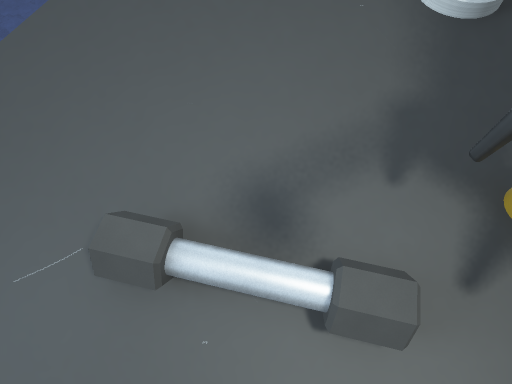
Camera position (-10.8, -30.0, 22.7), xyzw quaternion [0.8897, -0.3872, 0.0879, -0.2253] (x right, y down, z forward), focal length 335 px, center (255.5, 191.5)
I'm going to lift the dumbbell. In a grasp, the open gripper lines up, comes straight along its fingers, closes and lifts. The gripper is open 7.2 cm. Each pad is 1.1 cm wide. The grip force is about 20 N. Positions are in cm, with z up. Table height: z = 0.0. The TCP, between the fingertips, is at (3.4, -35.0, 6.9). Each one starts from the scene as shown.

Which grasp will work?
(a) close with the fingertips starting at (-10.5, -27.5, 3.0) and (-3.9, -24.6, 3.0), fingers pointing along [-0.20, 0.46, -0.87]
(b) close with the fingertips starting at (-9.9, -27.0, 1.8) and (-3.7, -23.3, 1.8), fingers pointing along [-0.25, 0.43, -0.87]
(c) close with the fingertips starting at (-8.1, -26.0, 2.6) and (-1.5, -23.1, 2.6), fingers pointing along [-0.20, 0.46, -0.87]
(b)

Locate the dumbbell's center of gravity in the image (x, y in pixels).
(248, 273)
